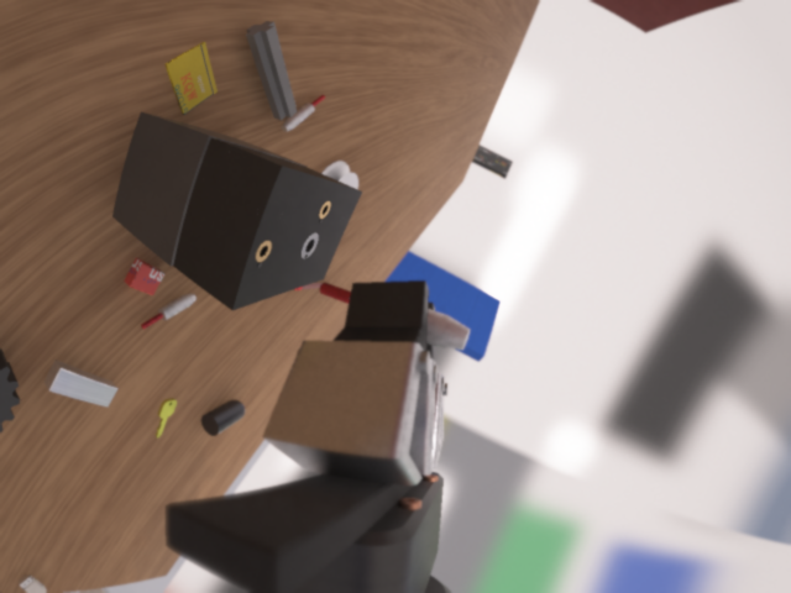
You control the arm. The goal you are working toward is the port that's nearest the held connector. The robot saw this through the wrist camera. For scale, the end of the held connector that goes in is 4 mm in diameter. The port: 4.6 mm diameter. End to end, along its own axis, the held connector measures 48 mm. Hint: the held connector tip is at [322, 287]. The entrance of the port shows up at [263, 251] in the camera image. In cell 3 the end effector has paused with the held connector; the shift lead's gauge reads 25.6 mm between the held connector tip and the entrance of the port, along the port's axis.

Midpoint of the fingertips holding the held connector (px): [396, 296]
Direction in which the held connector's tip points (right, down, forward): [-0.89, -0.30, 0.35]
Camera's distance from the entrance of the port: 11.6 cm
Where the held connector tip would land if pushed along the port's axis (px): [262, 253]
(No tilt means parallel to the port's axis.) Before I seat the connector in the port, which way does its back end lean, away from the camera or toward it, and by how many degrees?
Toward the camera, by 14.6 degrees.
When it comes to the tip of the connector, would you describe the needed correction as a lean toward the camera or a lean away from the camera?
Toward
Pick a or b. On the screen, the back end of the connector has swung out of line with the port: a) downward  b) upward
b
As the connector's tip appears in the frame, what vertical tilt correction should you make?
Tip tilted up
